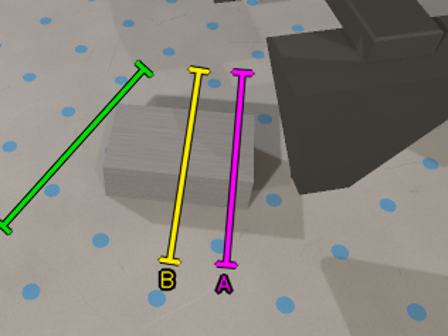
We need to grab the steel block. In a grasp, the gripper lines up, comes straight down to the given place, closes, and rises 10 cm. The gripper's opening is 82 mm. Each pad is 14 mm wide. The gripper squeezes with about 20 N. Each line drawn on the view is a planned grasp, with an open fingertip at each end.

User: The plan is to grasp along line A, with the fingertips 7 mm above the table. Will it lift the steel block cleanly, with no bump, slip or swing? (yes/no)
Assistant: yes
